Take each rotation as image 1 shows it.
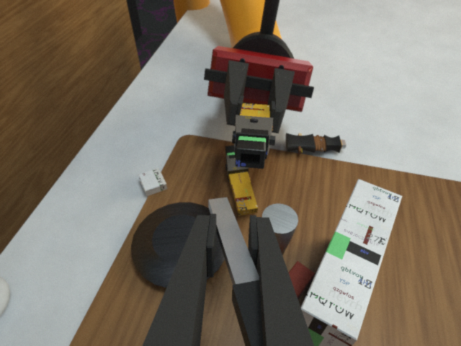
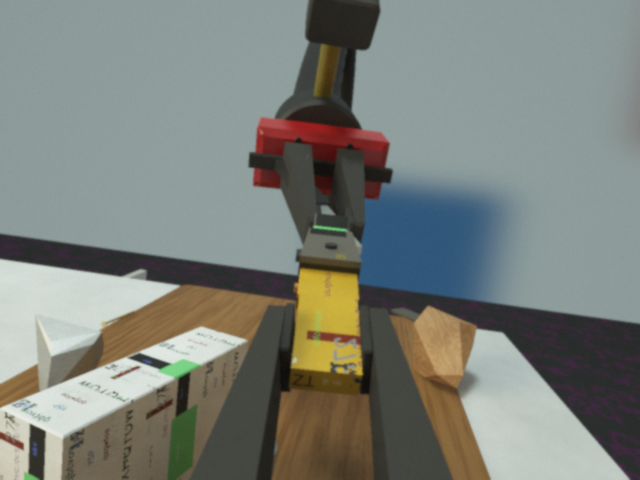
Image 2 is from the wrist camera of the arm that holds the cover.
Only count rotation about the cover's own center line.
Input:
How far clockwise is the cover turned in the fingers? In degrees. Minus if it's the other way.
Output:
-6
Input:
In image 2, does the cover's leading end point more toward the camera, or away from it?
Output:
Away
